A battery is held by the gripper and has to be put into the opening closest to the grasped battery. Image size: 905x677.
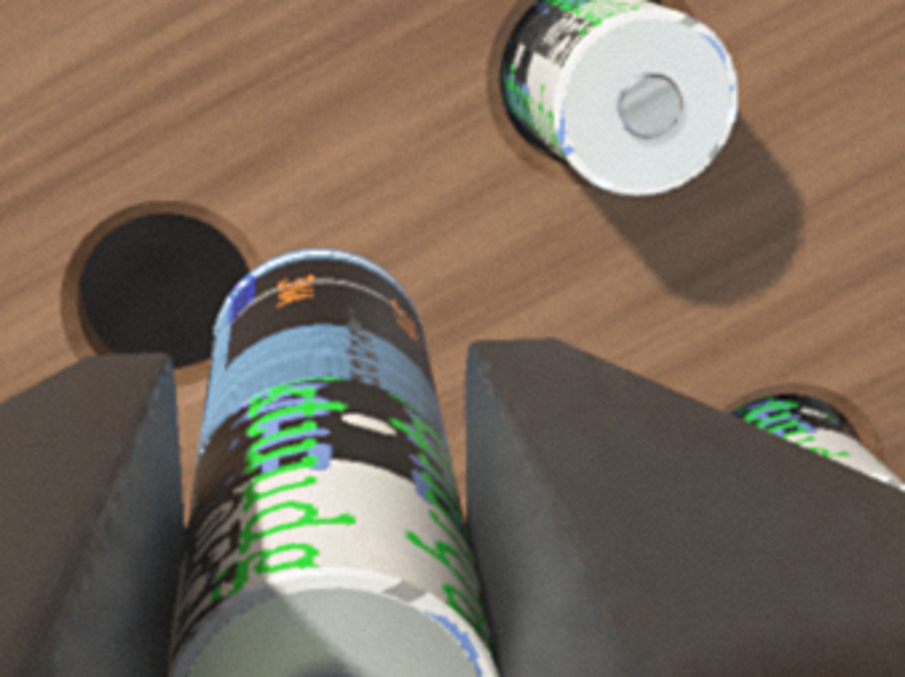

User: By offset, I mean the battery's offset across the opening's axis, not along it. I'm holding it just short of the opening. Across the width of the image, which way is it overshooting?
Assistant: To the right.

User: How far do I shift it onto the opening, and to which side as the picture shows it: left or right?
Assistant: 10.9 mm to the left

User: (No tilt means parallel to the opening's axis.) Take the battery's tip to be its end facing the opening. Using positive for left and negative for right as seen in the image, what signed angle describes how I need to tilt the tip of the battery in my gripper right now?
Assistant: 3°

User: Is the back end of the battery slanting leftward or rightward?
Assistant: It slants leftward.

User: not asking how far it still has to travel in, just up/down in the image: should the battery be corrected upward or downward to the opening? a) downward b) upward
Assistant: a

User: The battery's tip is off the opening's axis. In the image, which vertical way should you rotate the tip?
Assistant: Down
